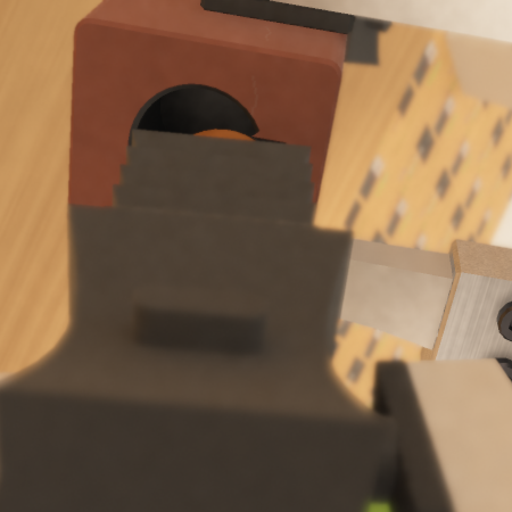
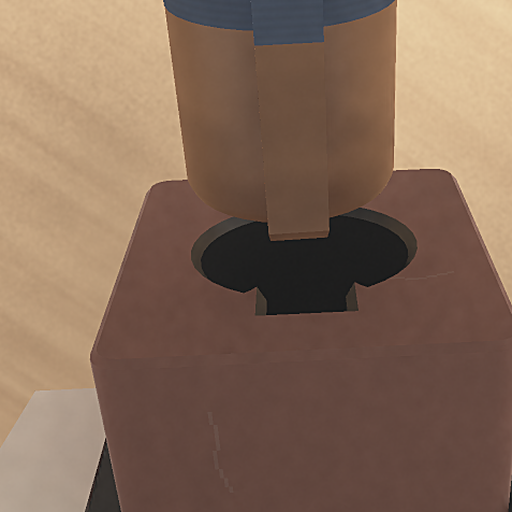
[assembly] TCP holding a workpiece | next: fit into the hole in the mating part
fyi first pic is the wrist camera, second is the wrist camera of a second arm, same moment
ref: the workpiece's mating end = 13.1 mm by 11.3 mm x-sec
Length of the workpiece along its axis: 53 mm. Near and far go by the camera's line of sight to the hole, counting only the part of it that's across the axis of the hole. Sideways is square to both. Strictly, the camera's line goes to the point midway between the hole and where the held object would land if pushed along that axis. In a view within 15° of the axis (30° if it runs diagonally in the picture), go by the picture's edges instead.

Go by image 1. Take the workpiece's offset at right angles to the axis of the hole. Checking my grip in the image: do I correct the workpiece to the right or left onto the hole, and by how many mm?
Left, 3.4 mm
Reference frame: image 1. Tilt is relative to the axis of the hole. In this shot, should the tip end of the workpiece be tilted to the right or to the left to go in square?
It should be tilted to the right.
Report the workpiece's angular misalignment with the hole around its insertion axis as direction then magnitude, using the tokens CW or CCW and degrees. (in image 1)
CCW 3
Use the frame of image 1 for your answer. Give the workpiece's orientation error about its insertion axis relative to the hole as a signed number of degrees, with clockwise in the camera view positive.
-3°
